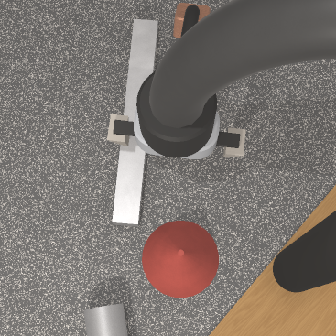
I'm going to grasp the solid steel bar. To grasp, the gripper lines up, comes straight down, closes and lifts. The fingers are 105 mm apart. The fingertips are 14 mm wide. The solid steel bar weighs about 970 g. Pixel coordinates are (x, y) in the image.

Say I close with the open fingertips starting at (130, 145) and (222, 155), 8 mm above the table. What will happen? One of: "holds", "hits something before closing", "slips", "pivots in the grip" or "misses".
hits something before closing
